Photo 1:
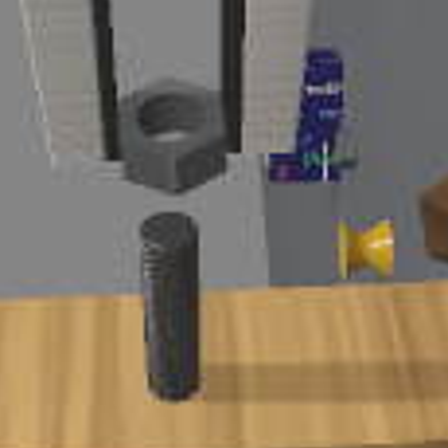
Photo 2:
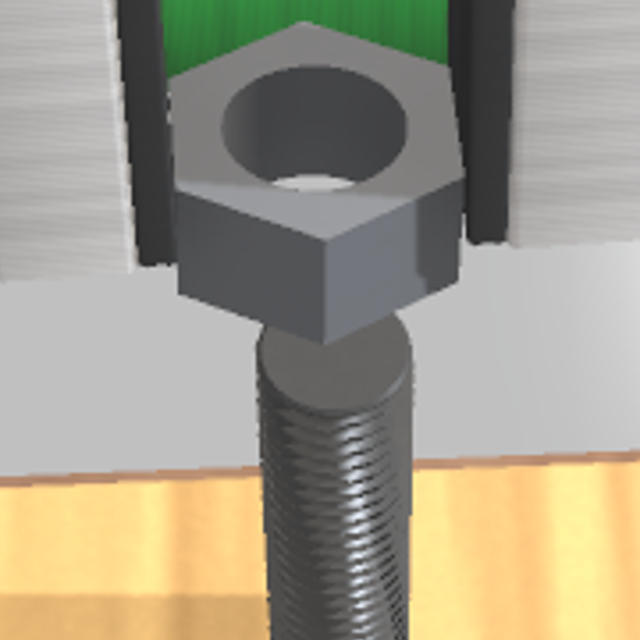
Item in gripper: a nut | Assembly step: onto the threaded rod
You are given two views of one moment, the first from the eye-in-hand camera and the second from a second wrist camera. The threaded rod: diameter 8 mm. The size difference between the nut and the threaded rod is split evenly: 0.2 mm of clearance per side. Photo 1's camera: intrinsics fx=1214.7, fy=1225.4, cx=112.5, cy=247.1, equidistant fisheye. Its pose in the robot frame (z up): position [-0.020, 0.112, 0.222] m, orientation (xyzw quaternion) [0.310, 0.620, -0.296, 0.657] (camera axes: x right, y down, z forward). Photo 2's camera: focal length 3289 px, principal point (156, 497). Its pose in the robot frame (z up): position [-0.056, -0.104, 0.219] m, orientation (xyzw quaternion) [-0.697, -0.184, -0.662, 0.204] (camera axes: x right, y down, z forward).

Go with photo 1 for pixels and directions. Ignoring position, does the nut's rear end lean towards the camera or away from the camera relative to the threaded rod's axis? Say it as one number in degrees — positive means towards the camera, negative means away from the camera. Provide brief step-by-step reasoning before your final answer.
Leading end at (173, 155)
10 mm back along its center line: (169, 96)
If it were straight, that would be at (171, 88)
The difference has a component of 6.9 px towards the camera
At about 4.63 px/mm, that's 6.9 / 4.63 = 1.5 mm
Its rear end leans asin(1.5 / 10) = 9° that way, so its leading end points away from the camera
=> 9

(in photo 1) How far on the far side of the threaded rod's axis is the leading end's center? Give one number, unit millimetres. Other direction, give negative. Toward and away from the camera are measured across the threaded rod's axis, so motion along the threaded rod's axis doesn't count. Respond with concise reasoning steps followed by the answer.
Photo 1: leading end at (173, 155), threaded rod at (168, 228)
Photo 2: leading end at (312, 237), threaded rod at (334, 349)
Let g be the gap along the axis, d the offset away from photo 1's camera, and s the offset to the right in photo 1
s ≈ 0.9 mm
In photo 1 it looks 9.1 mm out along the axis: 0.77 g + 0.64 d = 9.1
In photo 2 it looks 5.2 mm out along the axis: 0.59 g - 0.81 d - 0.01 s = 5.2
Solving: g = 10.7 mm, d = 1.4 mm
=> 1.4

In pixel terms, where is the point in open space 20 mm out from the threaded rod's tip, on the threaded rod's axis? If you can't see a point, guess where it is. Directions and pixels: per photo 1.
(164, 100)

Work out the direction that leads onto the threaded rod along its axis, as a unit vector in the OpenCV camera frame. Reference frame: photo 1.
[0.06, 0.76, 0.65]

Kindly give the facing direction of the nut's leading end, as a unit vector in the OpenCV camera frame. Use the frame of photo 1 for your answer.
[0.09, 0.65, 0.76]

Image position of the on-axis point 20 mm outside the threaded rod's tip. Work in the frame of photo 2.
(329, 84)

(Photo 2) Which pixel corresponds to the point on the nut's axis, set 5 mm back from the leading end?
(314, 156)

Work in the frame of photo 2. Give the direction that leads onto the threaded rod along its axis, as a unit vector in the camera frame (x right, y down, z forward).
[0.06, 0.55, 0.83]

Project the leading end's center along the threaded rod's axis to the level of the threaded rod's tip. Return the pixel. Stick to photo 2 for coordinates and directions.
(316, 371)

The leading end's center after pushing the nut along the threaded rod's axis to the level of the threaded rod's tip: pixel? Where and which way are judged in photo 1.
(175, 222)

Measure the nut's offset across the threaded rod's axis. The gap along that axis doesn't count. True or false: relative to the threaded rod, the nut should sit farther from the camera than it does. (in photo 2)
True

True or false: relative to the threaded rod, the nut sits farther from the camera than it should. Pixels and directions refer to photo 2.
False

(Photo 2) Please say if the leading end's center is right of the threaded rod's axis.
no

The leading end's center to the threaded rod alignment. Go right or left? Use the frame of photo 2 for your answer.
right
